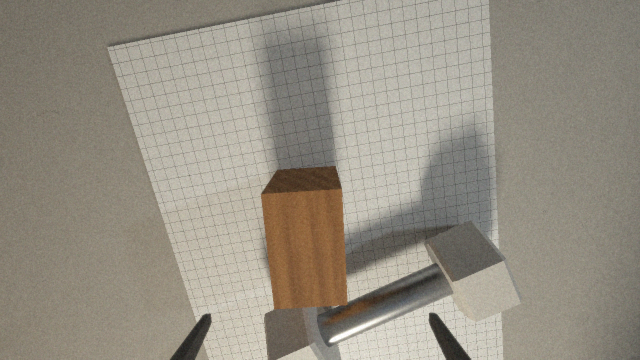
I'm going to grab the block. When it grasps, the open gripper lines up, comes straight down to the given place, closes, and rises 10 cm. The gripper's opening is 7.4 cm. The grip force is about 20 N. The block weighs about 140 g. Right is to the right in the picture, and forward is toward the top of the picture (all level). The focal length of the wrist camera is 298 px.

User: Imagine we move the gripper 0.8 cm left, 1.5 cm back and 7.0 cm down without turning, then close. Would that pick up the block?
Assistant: No.

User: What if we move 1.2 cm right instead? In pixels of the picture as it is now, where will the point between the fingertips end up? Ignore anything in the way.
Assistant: [355, 317]
